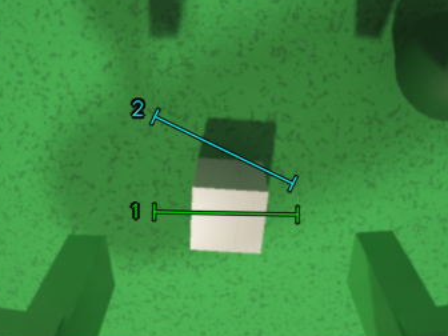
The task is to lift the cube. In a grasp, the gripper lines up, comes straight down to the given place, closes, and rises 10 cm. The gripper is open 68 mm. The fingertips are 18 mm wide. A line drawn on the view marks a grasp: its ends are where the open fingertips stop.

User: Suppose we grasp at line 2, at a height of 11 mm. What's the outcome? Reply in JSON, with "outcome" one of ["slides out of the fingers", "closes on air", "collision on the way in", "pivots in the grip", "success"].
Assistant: {"outcome": "slides out of the fingers"}
